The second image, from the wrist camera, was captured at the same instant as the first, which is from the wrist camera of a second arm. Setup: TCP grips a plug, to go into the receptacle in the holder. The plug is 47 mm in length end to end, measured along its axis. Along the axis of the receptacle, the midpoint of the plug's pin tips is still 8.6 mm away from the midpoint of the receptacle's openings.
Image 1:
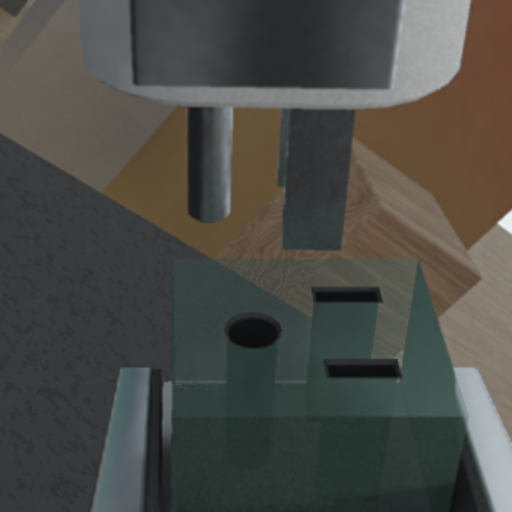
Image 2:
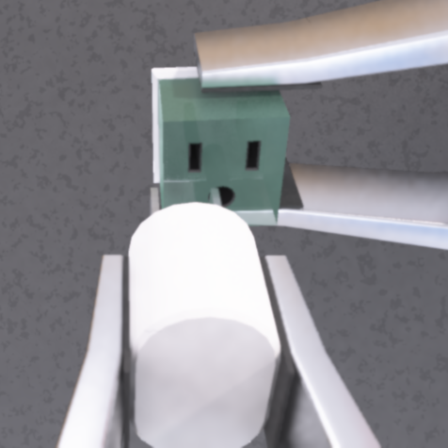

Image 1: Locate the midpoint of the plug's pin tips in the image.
(261, 215)
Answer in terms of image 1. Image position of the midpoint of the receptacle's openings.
(306, 329)
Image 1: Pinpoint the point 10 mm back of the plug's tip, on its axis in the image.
(264, 136)
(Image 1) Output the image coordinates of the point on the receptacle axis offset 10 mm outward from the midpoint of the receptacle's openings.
(313, 254)
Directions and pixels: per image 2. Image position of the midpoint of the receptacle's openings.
(222, 176)
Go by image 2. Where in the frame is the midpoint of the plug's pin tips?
(182, 217)
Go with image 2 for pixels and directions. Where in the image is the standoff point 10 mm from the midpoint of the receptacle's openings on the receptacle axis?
(228, 202)
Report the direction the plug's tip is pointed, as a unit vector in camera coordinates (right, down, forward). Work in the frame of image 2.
[0.02, -0.59, 0.81]
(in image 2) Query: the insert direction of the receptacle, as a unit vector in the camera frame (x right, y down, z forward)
[0.02, -0.59, 0.81]
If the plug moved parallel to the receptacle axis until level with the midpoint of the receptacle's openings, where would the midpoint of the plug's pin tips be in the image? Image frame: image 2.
(179, 194)
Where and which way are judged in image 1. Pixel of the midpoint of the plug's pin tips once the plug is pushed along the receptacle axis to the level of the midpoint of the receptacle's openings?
(258, 277)
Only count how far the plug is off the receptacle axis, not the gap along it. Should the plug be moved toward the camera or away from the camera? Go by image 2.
toward the camera
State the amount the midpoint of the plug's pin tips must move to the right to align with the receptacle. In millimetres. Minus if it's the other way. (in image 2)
+10
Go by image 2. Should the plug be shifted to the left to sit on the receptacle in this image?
No
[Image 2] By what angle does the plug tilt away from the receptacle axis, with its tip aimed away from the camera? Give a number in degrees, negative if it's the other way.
0
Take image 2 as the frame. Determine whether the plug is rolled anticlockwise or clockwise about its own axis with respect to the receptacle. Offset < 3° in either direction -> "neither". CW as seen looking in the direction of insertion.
neither
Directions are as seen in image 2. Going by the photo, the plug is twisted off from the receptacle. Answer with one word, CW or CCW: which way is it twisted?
CW
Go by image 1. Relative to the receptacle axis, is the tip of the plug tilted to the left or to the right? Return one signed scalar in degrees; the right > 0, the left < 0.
0
